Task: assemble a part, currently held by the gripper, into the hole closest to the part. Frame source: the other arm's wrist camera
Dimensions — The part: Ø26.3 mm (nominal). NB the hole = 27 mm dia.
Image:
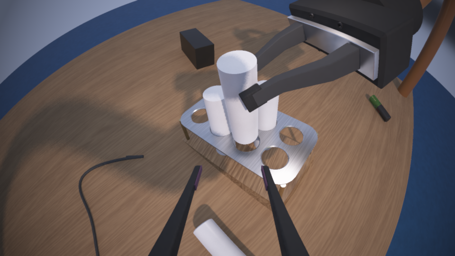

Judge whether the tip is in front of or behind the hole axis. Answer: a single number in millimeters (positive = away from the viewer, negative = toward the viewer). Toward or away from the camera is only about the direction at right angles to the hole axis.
0

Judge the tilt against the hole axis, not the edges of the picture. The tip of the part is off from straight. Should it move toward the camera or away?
toward
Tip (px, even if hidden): (245, 133)
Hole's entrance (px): (246, 141)
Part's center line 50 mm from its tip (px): (241, 99)
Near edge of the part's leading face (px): (245, 143)
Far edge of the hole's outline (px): (246, 131)
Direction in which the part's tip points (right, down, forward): [0.11, 0.55, 0.83]
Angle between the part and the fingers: 75°
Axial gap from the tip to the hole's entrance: 13 mm
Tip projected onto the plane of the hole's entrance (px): (245, 141)
